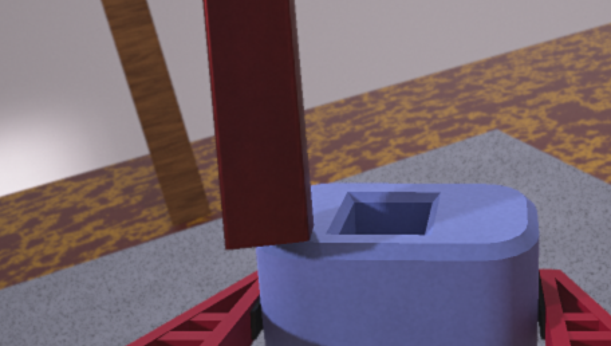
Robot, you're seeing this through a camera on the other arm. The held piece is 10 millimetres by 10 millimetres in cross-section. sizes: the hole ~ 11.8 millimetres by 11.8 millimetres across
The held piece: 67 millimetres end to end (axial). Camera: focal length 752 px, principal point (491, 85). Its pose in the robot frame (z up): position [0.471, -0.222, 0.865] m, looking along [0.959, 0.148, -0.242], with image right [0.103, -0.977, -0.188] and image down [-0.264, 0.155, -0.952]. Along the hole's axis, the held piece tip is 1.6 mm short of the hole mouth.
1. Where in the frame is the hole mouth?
(386, 211)

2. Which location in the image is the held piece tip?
(271, 236)

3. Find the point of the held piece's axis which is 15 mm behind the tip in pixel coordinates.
(261, 119)

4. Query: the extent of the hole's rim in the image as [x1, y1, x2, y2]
[336, 194, 432, 231]

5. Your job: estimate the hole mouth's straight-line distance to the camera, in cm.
10.9 cm

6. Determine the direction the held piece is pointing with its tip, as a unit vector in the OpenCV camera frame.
[0.08, 1.00, 0.04]

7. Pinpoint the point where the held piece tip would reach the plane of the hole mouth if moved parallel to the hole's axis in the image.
(272, 248)

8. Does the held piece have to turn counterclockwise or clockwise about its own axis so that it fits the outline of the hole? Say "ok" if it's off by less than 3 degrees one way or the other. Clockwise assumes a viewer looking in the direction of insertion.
Clockwise

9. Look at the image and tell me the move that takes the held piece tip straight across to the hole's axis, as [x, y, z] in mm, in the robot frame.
[12.2, -11.7, -2.2]

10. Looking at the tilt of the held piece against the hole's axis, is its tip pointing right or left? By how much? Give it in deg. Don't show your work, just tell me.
Right, 1 degree

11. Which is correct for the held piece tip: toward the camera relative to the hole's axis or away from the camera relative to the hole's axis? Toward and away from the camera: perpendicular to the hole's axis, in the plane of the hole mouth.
Toward

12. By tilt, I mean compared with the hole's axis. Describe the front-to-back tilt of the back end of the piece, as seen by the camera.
Leaning away from the camera

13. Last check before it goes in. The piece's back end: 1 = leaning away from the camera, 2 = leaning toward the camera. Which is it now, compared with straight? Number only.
1

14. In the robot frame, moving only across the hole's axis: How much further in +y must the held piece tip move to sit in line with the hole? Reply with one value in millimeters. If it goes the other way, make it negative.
-11.7

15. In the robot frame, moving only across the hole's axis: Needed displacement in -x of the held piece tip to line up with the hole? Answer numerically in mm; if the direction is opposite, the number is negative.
-12.2
